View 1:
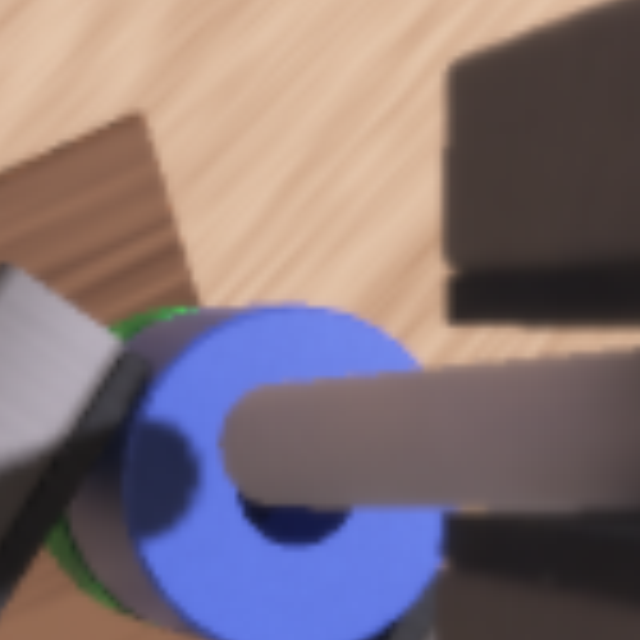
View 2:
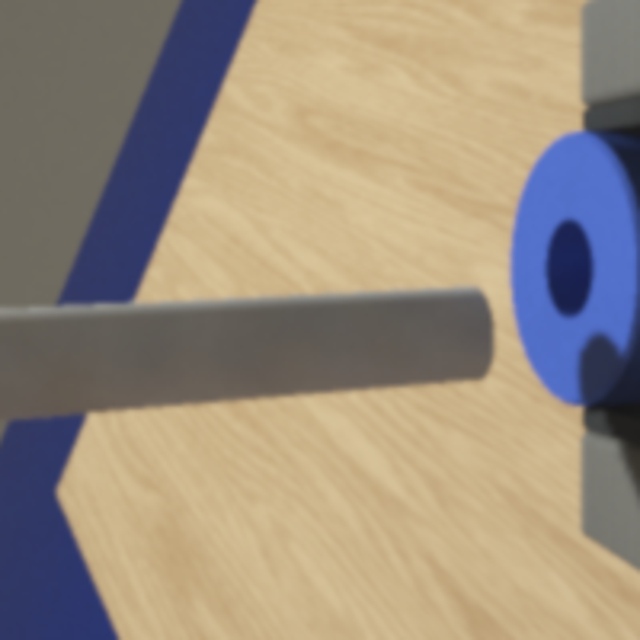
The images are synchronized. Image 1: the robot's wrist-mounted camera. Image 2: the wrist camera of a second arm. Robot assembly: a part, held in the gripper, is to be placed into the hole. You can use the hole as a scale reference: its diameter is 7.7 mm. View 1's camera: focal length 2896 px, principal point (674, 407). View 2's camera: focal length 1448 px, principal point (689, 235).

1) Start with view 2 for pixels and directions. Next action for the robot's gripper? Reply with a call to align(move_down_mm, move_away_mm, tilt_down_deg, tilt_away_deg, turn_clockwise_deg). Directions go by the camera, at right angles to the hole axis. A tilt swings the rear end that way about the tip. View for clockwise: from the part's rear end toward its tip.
align(-4.7, -0.1, -2, -2, 0)
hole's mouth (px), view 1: (298, 482)
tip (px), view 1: (278, 444)
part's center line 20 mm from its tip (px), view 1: (407, 439)
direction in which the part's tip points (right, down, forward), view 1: [-0.45, 0.02, 0.89]
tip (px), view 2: (476, 333)
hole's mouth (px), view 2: (568, 268)
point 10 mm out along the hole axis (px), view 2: (448, 269)
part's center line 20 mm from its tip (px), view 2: (198, 351)
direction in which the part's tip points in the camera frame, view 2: [0.86, -0.03, 0.51]
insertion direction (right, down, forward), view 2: [0.84, 0.01, 0.55]
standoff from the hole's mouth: 7.8 mm
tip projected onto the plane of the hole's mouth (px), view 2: (569, 330)
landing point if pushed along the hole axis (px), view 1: (234, 439)
